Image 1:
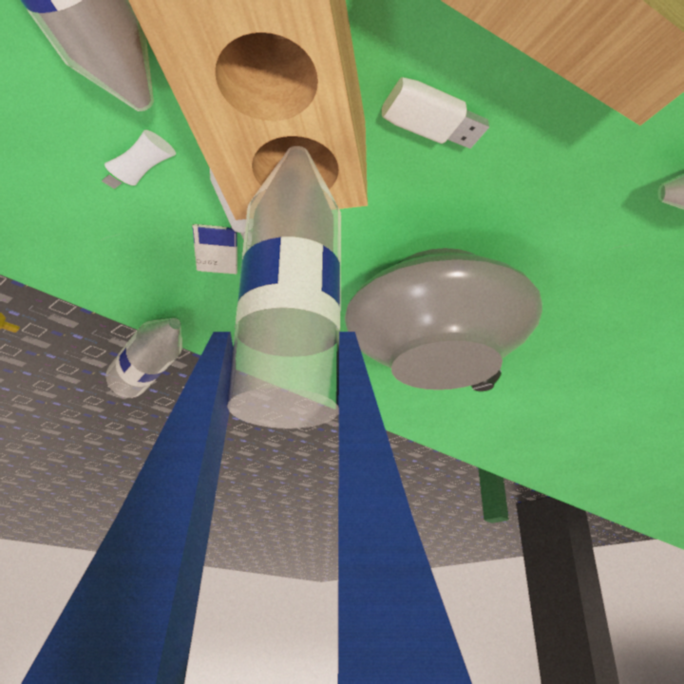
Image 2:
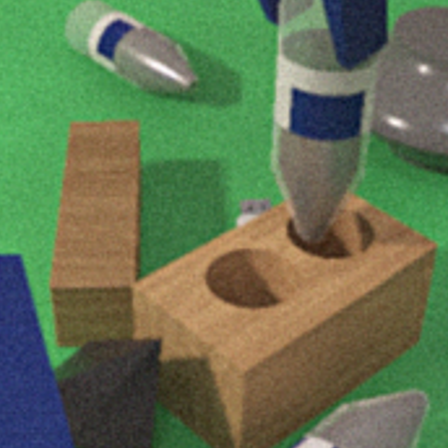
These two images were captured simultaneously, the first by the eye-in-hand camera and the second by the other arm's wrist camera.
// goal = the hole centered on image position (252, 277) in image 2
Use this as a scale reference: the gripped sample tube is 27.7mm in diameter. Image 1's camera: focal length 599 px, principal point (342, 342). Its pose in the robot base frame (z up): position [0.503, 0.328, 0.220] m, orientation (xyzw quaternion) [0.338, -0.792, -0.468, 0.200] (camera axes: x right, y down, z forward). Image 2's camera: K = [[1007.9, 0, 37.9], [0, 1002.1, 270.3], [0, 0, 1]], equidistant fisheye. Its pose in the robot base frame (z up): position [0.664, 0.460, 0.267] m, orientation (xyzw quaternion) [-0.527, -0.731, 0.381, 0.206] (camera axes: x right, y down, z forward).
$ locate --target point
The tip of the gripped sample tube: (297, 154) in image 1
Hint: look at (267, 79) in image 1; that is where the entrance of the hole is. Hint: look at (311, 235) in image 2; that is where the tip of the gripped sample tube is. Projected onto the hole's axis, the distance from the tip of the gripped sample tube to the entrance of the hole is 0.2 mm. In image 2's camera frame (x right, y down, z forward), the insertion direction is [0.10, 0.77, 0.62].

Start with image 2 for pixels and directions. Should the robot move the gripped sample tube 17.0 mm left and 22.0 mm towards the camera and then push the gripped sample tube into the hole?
Yes. It's already straight, so go ahead.
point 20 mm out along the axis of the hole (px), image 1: (262, 131)
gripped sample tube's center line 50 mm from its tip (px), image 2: (324, 94)
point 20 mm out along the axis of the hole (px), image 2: (254, 223)
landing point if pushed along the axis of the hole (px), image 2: (310, 236)
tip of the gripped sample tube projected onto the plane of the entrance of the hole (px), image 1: (297, 153)
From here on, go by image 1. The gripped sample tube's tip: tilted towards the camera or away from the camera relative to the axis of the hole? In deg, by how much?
towards, 1.5 deg
